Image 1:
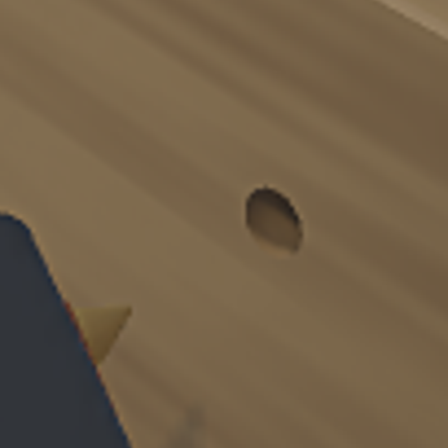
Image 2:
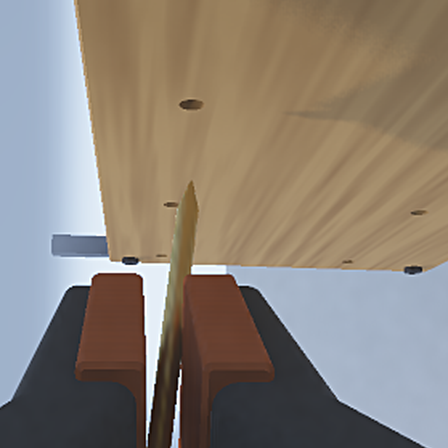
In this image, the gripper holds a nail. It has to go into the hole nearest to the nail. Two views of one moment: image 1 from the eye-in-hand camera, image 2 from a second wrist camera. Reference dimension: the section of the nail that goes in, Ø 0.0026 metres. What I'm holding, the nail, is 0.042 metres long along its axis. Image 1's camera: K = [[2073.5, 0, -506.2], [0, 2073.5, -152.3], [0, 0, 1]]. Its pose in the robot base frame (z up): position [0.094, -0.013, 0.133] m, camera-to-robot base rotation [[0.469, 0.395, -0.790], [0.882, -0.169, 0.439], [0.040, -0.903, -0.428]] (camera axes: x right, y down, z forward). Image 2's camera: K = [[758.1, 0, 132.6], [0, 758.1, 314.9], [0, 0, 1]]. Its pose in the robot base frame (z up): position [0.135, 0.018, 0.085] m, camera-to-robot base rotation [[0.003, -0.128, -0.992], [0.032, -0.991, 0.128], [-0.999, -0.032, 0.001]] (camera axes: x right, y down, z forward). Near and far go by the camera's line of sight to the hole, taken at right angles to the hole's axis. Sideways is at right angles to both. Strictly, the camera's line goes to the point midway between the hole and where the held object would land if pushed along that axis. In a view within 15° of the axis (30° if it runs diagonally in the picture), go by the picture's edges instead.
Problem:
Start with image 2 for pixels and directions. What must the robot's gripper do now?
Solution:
Swing the nail's rear end 5 degrees to the right and 15 degrees further from the camera, pivoting on its tip. Move the nail 1.9 mm further from the camera. Then push it straight in.
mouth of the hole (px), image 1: (273, 223)
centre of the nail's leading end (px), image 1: (128, 309)
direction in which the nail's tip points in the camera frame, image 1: [0.73, -0.17, 0.67]
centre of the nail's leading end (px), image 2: (191, 181)
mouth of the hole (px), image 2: (191, 104)
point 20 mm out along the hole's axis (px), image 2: (188, 259)
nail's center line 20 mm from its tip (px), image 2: (172, 332)
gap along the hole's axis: 10.7 mm
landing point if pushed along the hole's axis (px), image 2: (193, 98)
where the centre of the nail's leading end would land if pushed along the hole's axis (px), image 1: (305, 246)

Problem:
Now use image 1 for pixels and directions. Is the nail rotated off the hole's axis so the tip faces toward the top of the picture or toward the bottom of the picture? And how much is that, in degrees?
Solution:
7 degrees up

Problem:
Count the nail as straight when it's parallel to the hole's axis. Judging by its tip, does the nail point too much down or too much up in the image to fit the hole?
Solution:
up
